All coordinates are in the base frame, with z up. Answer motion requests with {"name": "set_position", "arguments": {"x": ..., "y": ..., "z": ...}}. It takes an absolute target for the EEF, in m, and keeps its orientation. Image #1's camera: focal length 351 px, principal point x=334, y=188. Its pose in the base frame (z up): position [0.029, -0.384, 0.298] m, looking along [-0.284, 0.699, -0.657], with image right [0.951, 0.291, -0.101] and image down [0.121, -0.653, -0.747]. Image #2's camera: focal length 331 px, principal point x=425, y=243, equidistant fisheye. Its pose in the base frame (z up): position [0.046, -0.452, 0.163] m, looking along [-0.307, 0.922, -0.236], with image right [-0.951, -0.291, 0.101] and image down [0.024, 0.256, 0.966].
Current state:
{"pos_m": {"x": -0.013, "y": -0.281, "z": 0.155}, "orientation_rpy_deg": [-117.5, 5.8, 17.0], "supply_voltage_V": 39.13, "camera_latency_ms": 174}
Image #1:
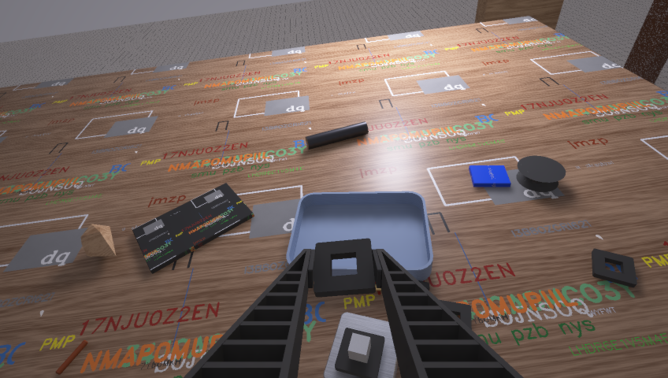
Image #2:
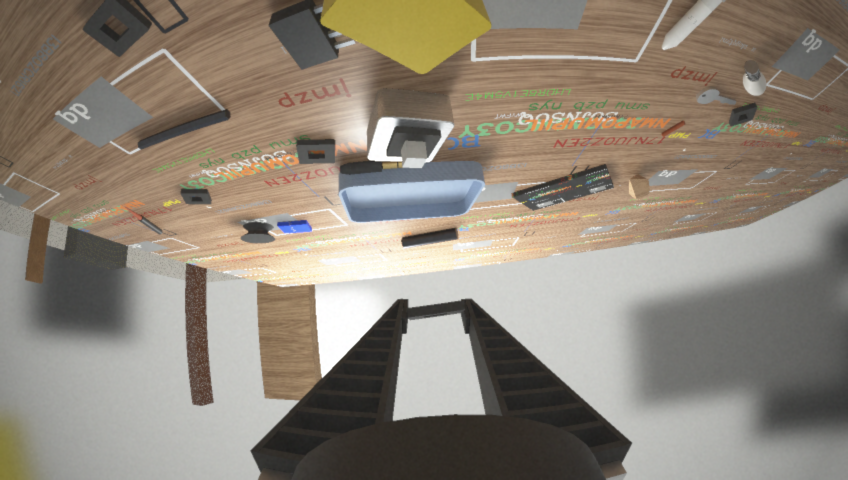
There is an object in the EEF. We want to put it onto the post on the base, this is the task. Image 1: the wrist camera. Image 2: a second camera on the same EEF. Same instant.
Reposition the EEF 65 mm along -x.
{"name": "set_position", "arguments": {"x": -0.078, "y": -0.281, "z": 0.155}}

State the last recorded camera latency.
174 ms
